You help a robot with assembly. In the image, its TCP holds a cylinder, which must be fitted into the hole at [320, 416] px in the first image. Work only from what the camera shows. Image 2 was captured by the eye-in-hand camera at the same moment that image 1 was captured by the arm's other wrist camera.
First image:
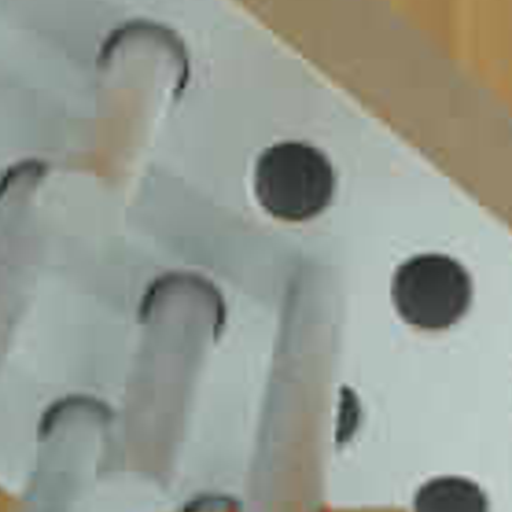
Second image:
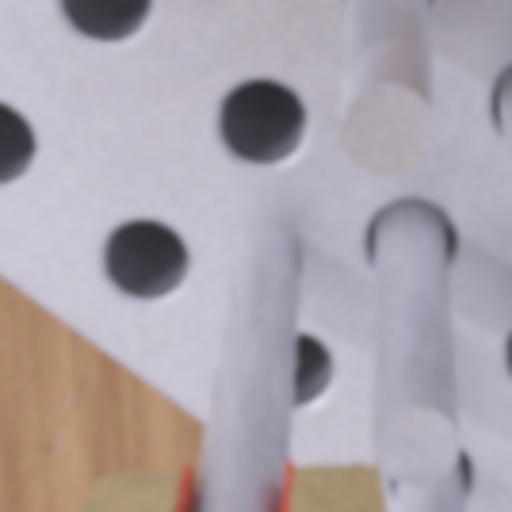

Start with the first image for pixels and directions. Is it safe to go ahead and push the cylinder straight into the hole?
Not yet. Shift the cylinder 1.8 mm to the right and 14.3 mm further from the camera. Then guide it straight in.
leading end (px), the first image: [318, 301]
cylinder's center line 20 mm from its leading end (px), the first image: [306, 373]
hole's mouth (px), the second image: [262, 124]
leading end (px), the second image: [265, 256]
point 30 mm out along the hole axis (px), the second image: [244, 233]
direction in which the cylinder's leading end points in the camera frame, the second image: [-0.03, -0.49, 0.87]
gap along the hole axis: 0.2 mm
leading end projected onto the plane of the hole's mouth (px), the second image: [266, 255]
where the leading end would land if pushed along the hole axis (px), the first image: [318, 300]
